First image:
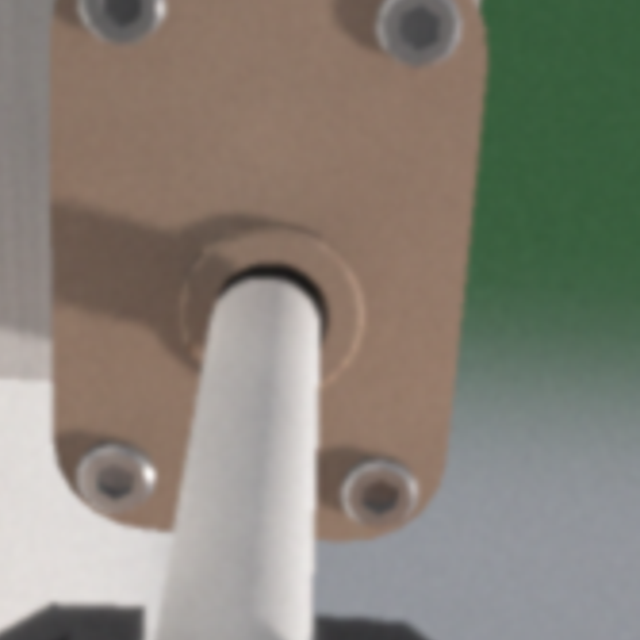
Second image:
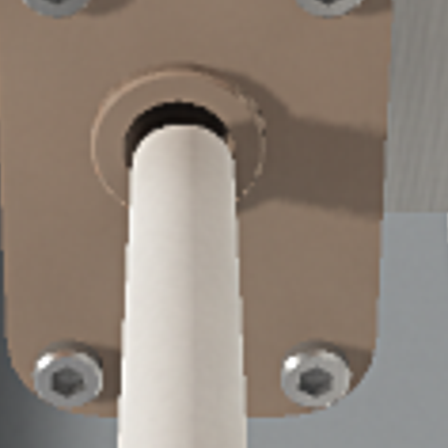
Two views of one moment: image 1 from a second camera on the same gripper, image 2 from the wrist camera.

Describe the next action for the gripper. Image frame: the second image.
It's lined up and straight, so push it straight in.
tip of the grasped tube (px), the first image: (265, 329)
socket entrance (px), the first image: (271, 317)
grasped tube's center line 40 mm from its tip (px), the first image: (238, 581)
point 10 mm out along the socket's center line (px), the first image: (266, 365)
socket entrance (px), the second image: (178, 149)
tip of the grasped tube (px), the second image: (182, 168)
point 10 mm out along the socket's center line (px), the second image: (177, 219)
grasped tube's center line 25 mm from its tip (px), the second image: (182, 369)
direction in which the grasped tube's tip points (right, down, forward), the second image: [0.00, -0.35, 0.94]
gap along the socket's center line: 3 mm
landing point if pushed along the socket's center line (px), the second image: (182, 149)
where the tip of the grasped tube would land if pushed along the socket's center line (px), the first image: (266, 316)
